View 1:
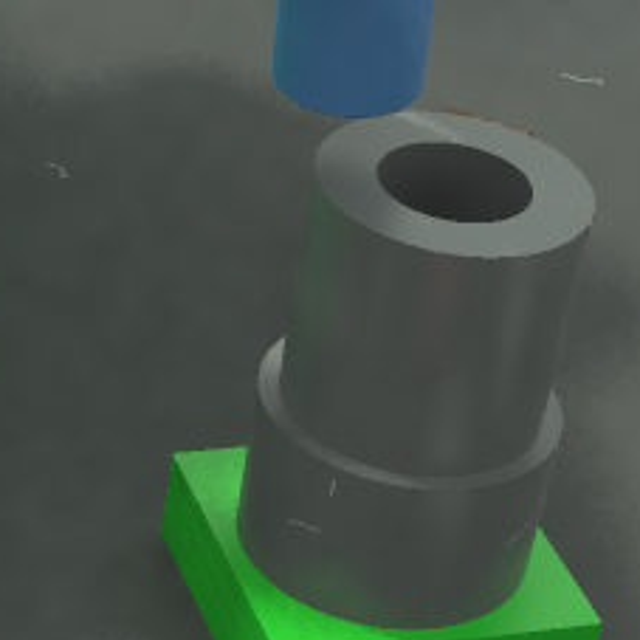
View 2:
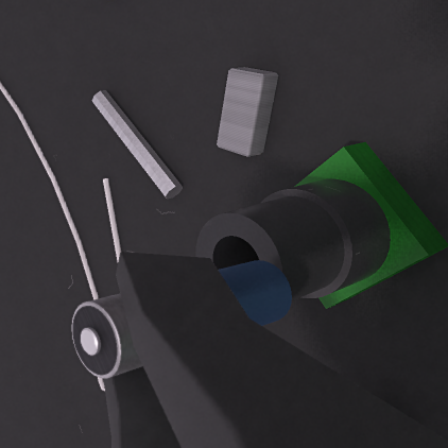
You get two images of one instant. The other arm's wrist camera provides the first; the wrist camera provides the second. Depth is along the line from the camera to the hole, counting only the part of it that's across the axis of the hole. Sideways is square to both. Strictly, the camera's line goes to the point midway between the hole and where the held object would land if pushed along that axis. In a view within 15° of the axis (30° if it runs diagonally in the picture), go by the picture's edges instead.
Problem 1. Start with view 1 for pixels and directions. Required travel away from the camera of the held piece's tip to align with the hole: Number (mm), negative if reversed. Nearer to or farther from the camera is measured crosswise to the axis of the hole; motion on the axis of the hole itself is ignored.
-5.1

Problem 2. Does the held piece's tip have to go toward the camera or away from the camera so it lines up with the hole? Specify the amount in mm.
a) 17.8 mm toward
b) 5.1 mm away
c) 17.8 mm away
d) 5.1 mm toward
d

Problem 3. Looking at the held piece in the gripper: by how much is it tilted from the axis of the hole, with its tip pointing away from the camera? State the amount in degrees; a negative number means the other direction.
3.9

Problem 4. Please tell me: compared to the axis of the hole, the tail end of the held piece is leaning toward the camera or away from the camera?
Toward

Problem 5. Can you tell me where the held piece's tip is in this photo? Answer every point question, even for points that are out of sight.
[346, 80]

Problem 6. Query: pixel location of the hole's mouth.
[454, 181]

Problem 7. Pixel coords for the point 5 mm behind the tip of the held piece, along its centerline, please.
[352, 32]

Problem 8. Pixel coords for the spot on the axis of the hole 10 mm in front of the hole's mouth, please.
[474, 84]

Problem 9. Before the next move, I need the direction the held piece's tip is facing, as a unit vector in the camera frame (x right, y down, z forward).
[-0.06, 0.72, 0.69]

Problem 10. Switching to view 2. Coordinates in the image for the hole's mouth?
[235, 264]

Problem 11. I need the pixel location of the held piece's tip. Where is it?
[264, 290]

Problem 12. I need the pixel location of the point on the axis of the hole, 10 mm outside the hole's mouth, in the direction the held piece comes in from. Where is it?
[208, 273]

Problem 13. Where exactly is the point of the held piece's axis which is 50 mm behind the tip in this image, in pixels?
[93, 340]

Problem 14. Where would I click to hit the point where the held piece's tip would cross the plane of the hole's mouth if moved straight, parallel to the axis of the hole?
[280, 284]

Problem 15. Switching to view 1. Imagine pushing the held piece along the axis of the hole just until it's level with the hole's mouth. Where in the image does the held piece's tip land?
[337, 134]
